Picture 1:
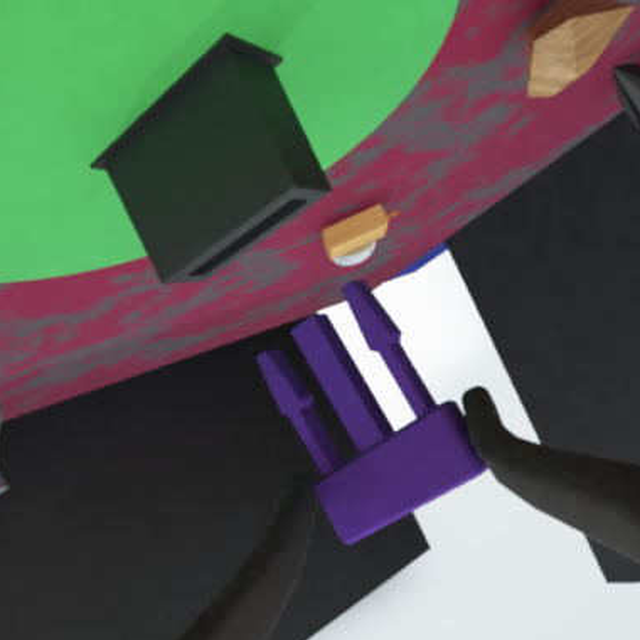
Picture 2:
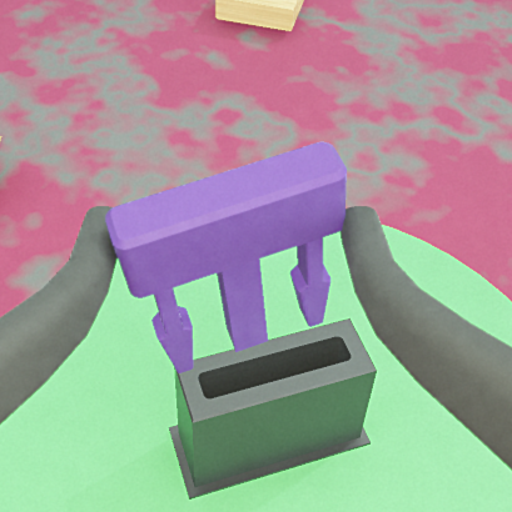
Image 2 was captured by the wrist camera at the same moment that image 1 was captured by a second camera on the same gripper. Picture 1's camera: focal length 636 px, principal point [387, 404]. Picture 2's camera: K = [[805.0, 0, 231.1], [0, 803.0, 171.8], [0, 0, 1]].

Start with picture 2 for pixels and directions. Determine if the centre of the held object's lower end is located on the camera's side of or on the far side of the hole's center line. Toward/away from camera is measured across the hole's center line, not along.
camera's side
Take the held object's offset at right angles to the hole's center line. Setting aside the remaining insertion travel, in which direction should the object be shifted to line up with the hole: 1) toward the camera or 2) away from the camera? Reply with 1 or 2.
2
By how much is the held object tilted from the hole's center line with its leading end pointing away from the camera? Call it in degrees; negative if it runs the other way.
6
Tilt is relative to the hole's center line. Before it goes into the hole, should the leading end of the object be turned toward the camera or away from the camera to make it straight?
toward
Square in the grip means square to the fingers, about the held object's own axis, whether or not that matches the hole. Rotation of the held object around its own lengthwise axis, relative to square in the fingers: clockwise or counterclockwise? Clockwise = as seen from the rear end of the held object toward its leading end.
counterclockwise
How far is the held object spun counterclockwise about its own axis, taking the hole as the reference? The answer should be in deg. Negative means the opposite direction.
1
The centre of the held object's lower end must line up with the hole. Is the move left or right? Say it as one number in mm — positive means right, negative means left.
6.3
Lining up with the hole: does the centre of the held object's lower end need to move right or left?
right
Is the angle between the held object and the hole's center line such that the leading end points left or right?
right
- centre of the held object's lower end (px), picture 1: [308, 320]
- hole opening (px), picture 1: [245, 239]
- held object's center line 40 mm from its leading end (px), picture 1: [402, 484]
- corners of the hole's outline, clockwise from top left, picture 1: [185, 276], [292, 198], [310, 200], [205, 274]
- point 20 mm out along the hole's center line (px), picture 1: [284, 319]
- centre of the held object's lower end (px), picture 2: [247, 335]
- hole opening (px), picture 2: [275, 366]
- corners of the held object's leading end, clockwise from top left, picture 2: [169, 349], [313, 299], [324, 322], [177, 374]
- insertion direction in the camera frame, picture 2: [-0.01, 0.72, 0.69]
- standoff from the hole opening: 24.2 mm
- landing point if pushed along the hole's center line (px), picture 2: [244, 400]
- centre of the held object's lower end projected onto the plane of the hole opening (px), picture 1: [258, 217]
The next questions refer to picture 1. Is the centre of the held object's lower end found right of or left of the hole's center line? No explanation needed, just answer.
right
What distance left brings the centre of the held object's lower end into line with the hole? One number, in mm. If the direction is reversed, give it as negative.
4.6
